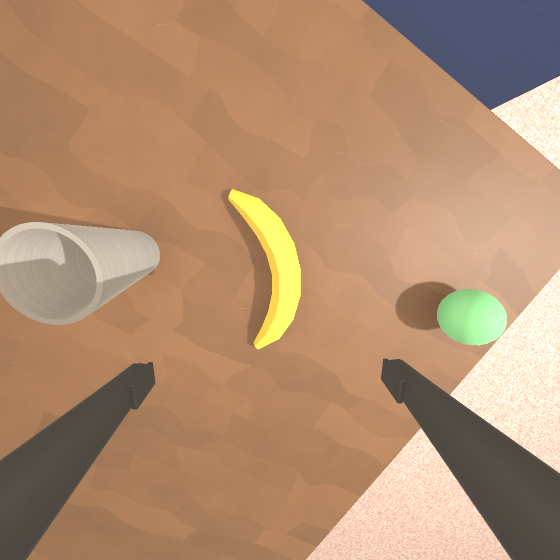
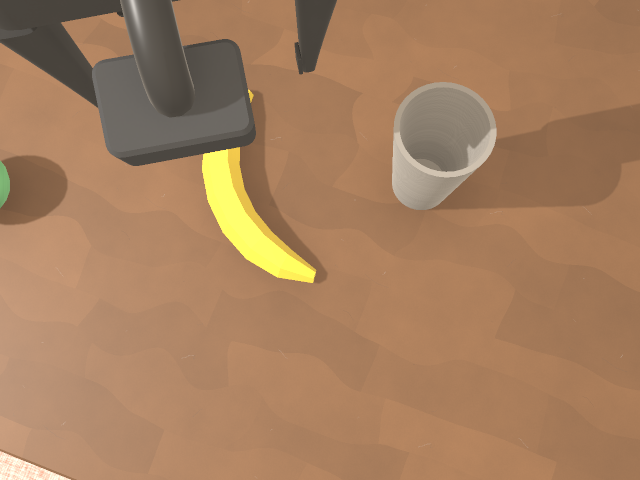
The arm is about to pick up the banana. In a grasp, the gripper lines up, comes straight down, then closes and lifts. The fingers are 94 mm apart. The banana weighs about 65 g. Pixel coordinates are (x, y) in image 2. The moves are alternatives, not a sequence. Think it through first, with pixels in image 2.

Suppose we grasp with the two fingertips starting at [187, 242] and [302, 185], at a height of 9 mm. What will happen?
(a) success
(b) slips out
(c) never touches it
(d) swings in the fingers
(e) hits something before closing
Way in: clear.
The fingers overlap it by 15 mm from their tips.
Width at the pads: 28 mm
Once gripped, the pads press on it about 5° from head-on.
Weight: about 65 g
Center of mass: [239, 191], 21 mm horizontally from the middle of where it's gripped
The pads can hold that.
Answer: a

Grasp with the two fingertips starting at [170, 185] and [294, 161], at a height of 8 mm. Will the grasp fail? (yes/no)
Way in: clear.
The fingers overlap it by 16 mm from their tips.
Width at the pads: 28 mm
Once gripped, the pads press on it head-on.
Weight: about 65 g
Center of mass: [239, 191], 19 mm horizontally from the middle of where it's gripped
The pads can hold that.
Answer: no

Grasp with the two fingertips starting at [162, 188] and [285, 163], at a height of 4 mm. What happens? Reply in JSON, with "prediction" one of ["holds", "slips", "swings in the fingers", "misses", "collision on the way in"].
Way in: clear.
The fingers overlap it by 20 mm from their tips.
Width at the pads: 27 mm
Once gripped, the pads press on it head-on.
Weight: about 65 g
Center of mass: [239, 191], 20 mm horizontally from the middle of where it's gripped
The pads can hold that.
Answer: {"prediction": "holds"}

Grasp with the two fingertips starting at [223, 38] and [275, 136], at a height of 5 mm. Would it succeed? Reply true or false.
Way in: clear.
The fingers overlap it by 5 mm from their tips.
They only catch its edge, so the first finger pushes it aside.
Answer: false

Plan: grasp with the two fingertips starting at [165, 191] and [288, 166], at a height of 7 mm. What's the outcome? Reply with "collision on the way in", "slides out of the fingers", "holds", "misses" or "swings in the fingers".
Way in: clear.
The fingers overlap it by 17 mm from their tips.
Width at the pads: 27 mm
Once gripped, the pads press on it head-on.
Weight: about 65 g
Center of mass: [239, 191], 16 mm horizontally from the middle of where it's gripped
The pads can hold that.
Answer: holds

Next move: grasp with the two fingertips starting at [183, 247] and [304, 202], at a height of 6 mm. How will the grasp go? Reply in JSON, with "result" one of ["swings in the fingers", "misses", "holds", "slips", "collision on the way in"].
Way in: clear.
The fingers overlap it by 18 mm from their tips.
Width at the pads: 30 mm
Once gripped, the pads press on it about 10° from head-on.
Weight: about 65 g
Center of mass: [239, 191], 24 mm horizontally from the middle of where it's gripped
The pads can hold that.
Answer: {"result": "holds"}

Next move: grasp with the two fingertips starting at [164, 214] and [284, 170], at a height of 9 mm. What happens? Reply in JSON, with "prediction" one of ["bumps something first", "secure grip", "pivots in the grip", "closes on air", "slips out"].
Way in: clear.
The fingers overlap it by 16 mm from their tips.
Width at the pads: 28 mm
Once gripped, the pads press on it head-on.
Weight: about 65 g
Center of mass: [239, 191], 10 mm horizontally from the middle of where it's gripped
The pads can hold that.
Answer: {"prediction": "secure grip"}
